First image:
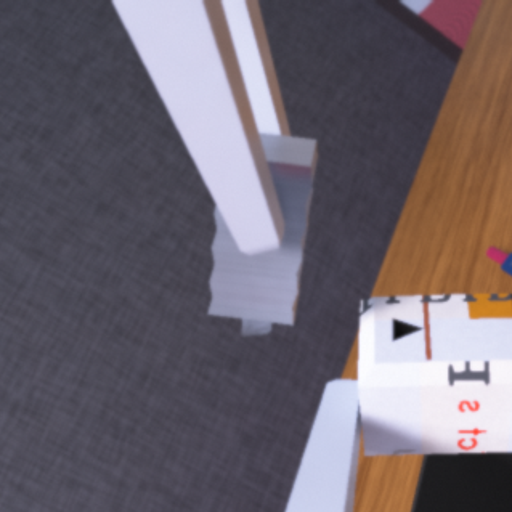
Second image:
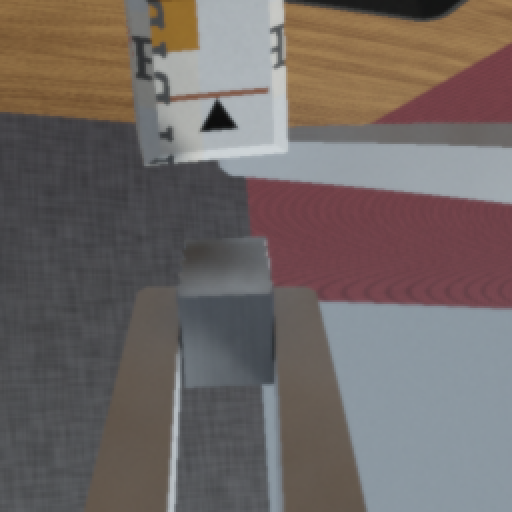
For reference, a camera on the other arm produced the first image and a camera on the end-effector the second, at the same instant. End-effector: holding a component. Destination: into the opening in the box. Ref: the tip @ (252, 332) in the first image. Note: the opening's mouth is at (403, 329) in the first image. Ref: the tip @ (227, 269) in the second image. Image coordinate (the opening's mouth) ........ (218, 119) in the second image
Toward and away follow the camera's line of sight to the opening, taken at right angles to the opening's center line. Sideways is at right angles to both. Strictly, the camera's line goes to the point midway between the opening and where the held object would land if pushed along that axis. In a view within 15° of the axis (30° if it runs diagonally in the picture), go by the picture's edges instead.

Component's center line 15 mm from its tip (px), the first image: (261, 237)
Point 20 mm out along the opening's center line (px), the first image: (398, 206)
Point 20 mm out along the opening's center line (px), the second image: (245, 182)
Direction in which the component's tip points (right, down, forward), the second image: [0.09, -0.39, 0.92]
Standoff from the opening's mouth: 1 mm
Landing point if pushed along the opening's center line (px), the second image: (226, 267)
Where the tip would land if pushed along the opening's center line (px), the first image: (252, 335)

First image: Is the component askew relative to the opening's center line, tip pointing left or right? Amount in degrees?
13 degrees left

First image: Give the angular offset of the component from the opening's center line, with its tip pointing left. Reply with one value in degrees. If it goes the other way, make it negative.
+13

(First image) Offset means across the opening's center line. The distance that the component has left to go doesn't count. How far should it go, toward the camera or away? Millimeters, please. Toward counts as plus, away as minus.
+3 mm

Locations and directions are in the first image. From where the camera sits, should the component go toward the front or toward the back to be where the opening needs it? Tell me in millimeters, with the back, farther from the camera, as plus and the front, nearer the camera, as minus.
-3 mm

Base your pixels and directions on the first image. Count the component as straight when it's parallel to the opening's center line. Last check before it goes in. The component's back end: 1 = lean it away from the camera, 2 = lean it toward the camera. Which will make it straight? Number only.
2

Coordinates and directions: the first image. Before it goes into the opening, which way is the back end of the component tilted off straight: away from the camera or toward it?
The back end is tilted 6° away from the camera.

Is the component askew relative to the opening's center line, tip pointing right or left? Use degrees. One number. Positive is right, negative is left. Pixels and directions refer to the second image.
+4
